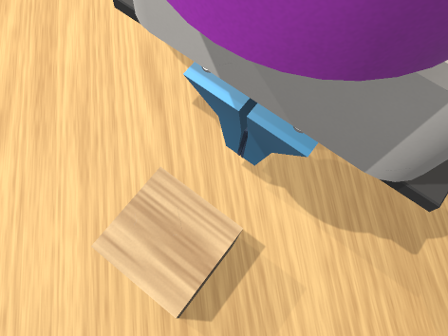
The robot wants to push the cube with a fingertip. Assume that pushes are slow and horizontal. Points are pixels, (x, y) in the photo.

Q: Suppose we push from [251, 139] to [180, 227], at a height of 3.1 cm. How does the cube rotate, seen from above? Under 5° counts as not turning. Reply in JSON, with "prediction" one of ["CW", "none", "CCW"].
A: {"prediction": "none"}
